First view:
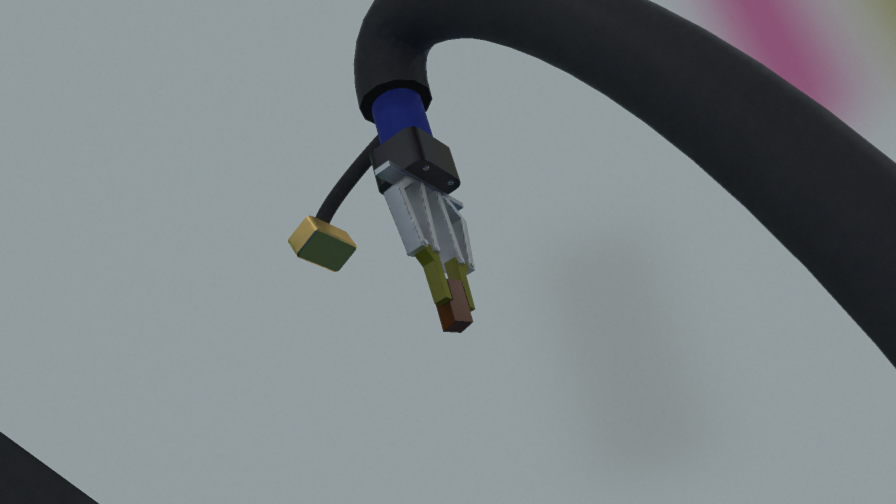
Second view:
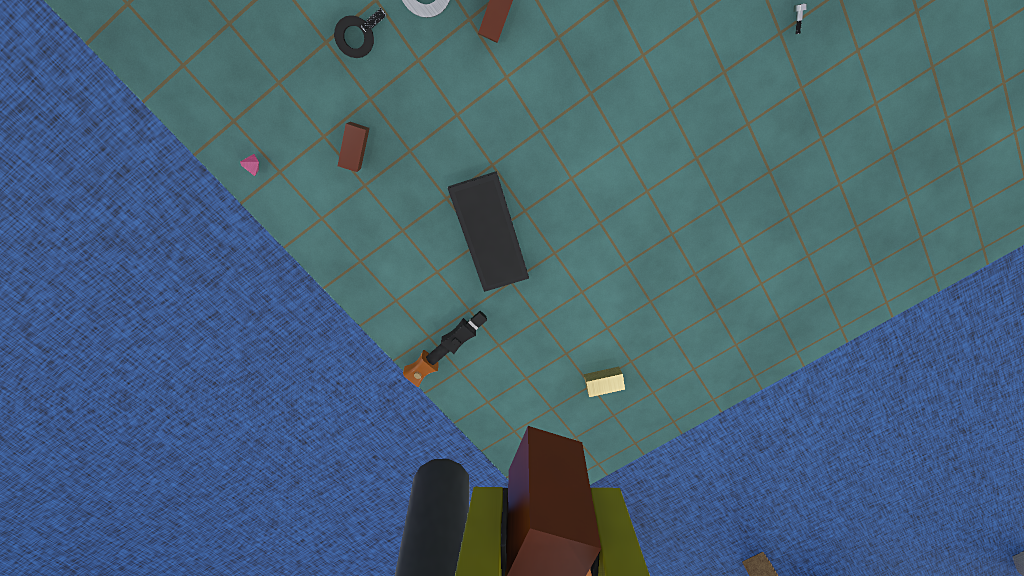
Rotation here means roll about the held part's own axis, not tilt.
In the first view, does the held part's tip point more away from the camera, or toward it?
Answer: toward

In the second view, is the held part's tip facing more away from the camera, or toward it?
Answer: away

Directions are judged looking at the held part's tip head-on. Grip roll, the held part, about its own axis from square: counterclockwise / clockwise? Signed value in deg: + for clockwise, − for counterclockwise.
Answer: -19.8

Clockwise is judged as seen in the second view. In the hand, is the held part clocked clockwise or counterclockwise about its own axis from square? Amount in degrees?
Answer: 19.8 deg clockwise

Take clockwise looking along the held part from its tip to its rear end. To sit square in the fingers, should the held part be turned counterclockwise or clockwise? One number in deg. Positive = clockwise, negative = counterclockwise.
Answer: 19.8

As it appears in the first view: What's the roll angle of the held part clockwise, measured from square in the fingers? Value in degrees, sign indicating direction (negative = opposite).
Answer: -19.8
